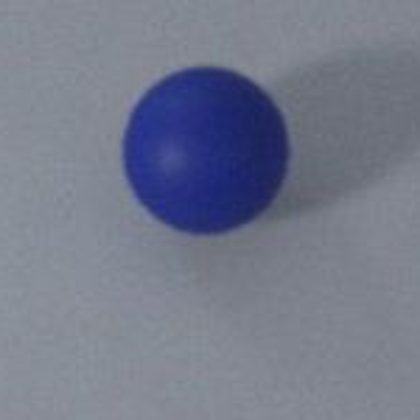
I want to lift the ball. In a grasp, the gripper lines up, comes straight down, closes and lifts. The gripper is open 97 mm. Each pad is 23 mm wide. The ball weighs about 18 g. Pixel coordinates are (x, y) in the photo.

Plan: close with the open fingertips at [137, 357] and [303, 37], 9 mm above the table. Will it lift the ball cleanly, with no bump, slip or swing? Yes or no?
Yes
